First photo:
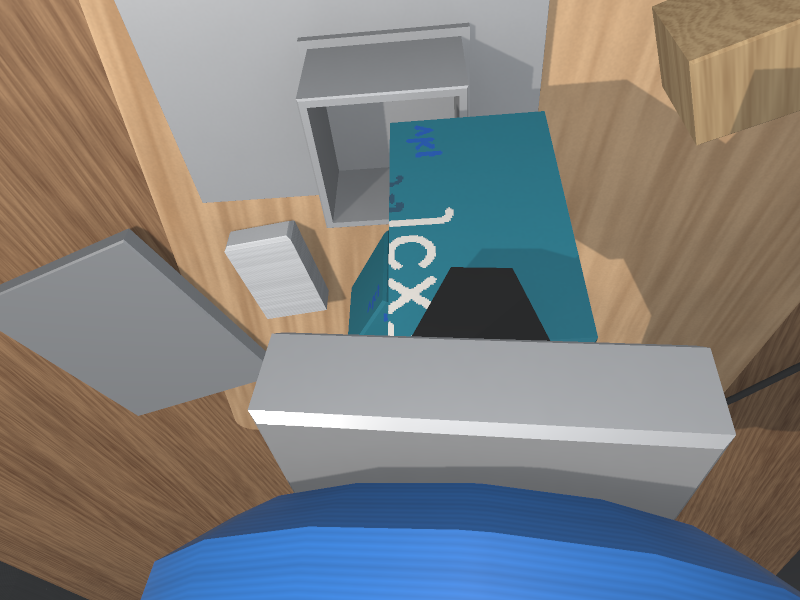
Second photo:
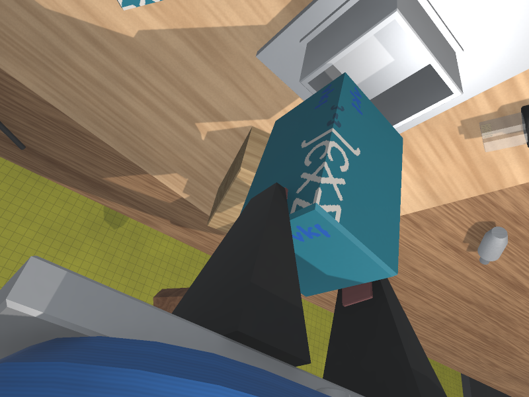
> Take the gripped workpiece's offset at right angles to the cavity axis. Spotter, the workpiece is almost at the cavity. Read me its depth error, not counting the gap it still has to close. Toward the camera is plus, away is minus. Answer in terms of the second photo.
-11.8 mm

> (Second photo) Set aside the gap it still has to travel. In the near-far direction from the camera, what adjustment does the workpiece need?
Move it nearer the camera.

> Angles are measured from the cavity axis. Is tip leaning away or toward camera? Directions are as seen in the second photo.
away

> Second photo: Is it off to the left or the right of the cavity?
left

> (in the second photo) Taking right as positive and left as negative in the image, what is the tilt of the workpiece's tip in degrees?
4°

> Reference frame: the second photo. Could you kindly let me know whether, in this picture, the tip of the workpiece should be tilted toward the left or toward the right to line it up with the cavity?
The tip should be tilted toward the left.
